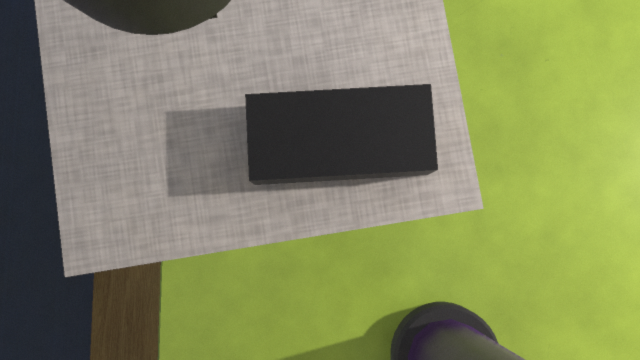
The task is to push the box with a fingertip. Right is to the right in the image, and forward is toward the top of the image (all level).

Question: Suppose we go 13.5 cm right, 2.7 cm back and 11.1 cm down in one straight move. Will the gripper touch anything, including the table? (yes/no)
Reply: no
